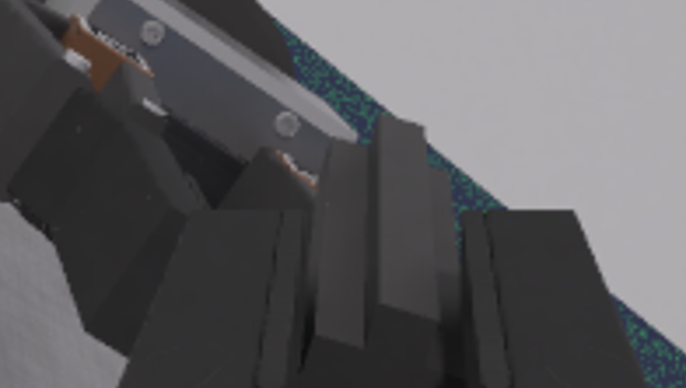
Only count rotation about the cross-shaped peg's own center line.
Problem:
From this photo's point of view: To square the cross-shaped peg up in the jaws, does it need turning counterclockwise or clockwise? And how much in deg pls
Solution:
18° counterclockwise

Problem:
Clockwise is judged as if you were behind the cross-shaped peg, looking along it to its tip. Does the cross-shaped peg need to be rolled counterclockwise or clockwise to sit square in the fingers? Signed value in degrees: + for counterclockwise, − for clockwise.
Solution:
18

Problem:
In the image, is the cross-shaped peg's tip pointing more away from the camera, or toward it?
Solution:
Away

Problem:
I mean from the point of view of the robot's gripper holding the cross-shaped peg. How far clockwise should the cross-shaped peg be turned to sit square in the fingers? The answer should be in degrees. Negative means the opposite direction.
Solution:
-18

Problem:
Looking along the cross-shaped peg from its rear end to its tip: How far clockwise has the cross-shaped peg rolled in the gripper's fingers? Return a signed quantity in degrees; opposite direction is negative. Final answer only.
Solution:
18
